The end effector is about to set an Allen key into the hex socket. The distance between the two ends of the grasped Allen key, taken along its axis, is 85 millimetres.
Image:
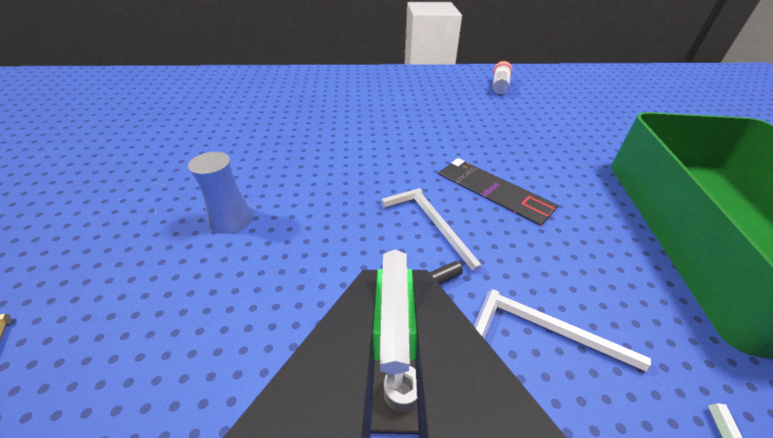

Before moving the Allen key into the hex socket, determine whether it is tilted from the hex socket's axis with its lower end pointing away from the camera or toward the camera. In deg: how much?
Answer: 2° away

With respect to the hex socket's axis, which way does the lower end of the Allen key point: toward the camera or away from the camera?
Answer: Away
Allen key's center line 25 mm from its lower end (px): [394, 355]
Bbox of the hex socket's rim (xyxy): [395, 374, 411, 392]

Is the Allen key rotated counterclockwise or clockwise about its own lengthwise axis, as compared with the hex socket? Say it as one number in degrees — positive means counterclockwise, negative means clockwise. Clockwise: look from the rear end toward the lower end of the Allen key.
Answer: +1

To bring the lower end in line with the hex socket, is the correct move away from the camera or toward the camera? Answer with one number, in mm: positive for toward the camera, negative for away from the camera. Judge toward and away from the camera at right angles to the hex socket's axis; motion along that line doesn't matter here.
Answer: +0.2

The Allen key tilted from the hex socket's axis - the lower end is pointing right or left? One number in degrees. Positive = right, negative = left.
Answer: +1
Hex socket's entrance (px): [403, 383]
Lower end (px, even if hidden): [394, 380]
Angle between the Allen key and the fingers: 72°
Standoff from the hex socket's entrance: 1.2 mm
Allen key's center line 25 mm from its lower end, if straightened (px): [396, 354]
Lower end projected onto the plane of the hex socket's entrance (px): [394, 381]

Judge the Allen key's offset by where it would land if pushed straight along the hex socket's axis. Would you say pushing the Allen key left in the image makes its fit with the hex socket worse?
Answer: Yes

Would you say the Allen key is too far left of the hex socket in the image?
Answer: Yes
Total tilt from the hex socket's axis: 2°
